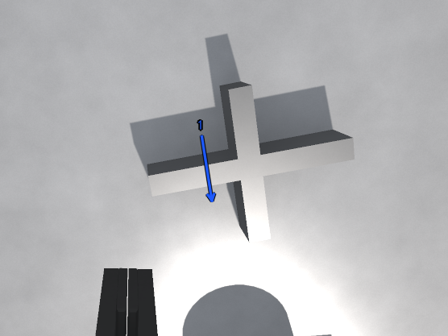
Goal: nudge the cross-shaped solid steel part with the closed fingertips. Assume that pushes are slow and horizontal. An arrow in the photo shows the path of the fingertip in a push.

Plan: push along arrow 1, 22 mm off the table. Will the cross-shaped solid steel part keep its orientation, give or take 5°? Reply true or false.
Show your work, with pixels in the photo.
The push goes from (201, 136) to (211, 200).
In the photo, it goes mostly down.
The center of mass is at (245, 162). Projected to the push's height, it's at (248, 165).
The push's line passes left of the center of mass.
Pushing down, left of the center of mass, turns it counterclockwise.
Answer: false
